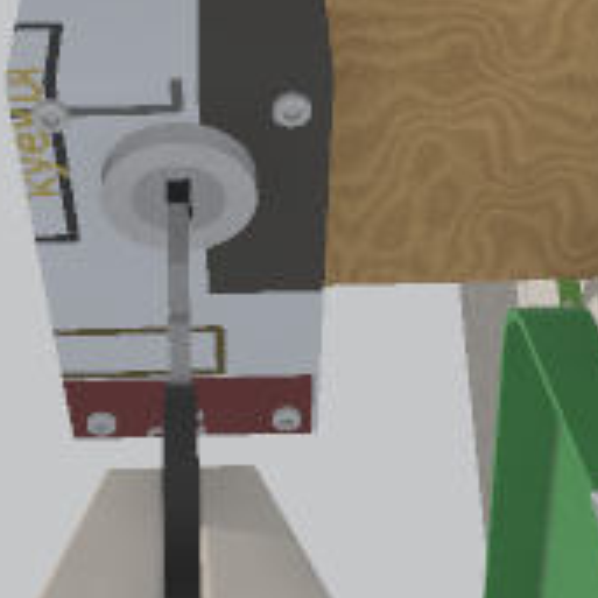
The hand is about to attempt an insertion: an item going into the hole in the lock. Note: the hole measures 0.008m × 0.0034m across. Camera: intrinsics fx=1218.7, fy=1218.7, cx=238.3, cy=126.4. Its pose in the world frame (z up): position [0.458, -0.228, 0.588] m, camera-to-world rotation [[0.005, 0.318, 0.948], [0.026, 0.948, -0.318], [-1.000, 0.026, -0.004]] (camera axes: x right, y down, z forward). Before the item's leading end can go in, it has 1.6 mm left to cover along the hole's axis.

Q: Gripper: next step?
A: Twist the item 2° counterclockwise, as seen from its back end. Then guide it straight in.
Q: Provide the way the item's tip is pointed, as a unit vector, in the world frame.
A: [0.47, -0.88, 0.02]
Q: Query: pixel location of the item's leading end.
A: (178, 208)
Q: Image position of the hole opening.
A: (178, 199)
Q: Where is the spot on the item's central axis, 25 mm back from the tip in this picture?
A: (179, 358)
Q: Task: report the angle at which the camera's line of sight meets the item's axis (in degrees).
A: 47
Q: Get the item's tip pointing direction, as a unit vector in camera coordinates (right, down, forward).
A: [-0.04, -0.69, 0.73]
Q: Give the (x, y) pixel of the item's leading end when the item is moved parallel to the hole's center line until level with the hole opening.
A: (178, 200)
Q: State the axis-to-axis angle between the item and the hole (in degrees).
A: 1
